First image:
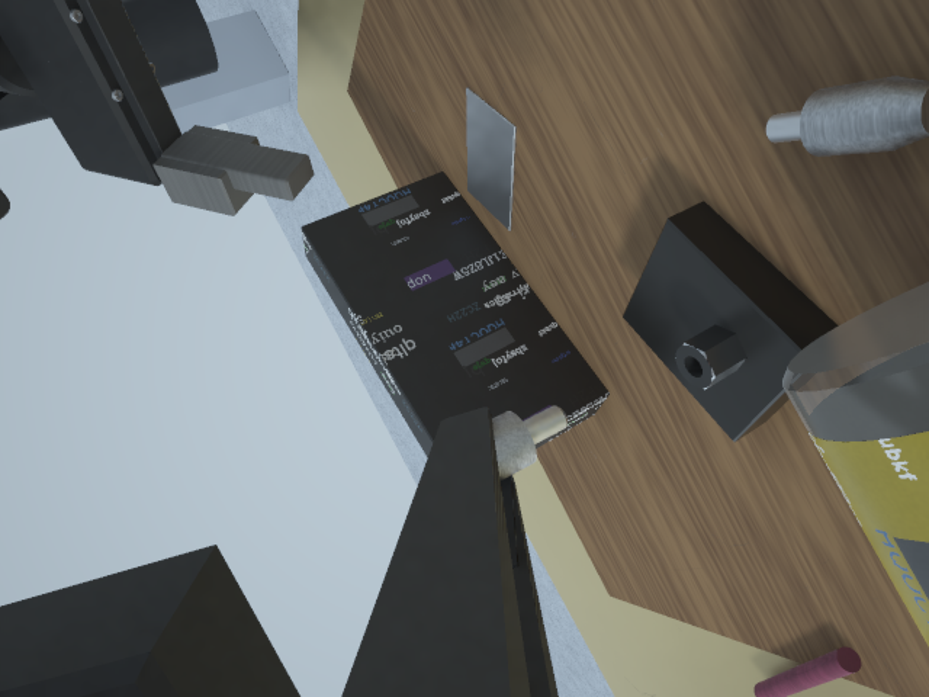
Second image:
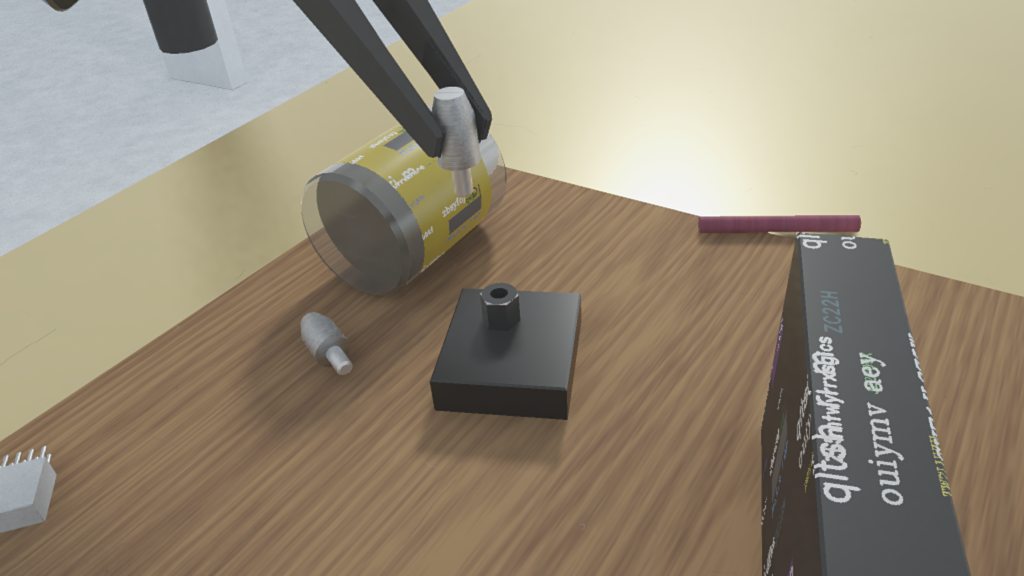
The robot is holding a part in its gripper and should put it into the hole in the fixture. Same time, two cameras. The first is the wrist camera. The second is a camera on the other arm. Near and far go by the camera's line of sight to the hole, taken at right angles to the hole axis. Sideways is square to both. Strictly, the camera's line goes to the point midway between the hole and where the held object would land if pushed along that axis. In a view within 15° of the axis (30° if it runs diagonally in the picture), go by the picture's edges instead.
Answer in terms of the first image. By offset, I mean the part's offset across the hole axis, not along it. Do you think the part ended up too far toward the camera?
Yes
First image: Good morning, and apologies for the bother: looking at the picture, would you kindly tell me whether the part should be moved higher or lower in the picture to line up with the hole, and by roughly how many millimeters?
Lower, by 5.5 mm
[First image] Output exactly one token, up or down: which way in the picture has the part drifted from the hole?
up
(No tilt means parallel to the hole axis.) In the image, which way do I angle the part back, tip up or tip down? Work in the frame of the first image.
Tip up
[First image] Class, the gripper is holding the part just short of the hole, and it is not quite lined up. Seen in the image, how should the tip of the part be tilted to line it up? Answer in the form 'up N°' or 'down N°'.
up 2°
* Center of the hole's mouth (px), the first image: (693, 366)
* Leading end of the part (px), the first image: (562, 415)
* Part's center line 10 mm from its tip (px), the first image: (524, 435)
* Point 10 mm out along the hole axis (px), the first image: (662, 384)
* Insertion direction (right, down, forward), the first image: [0.84, -0.42, 0.33]
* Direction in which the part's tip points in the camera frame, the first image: [0.86, -0.38, 0.34]
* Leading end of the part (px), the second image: (464, 193)
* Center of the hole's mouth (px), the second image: (499, 293)
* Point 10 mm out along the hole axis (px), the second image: (496, 268)
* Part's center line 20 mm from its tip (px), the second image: (454, 131)
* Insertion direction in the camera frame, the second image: [0.06, 0.80, 0.59]
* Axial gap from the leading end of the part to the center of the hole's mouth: 38.9 mm
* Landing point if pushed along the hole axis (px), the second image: (476, 299)
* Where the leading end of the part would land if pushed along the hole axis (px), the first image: (692, 340)
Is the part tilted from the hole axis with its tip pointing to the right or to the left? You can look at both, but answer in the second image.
Right
